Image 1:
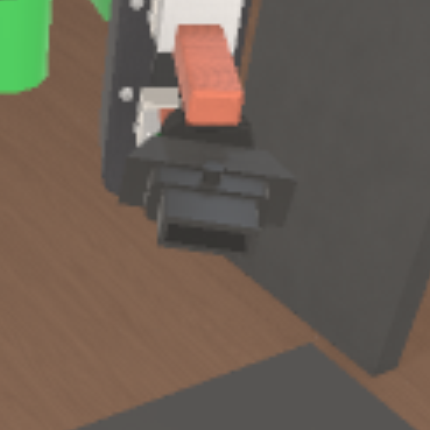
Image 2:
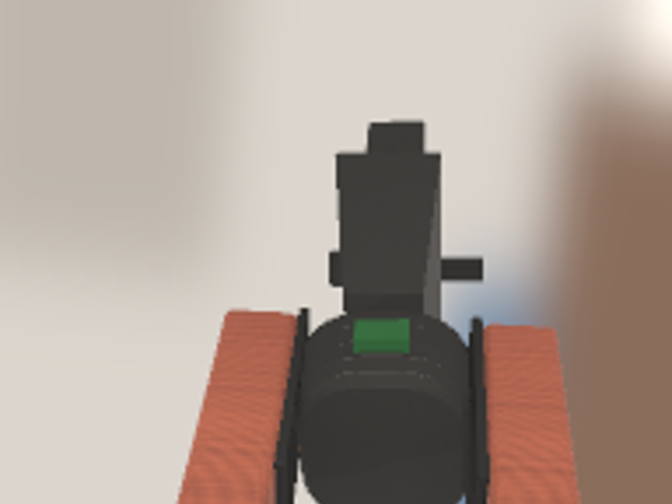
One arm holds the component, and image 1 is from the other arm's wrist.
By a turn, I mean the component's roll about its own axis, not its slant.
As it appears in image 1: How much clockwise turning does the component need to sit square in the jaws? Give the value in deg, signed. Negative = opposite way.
-4
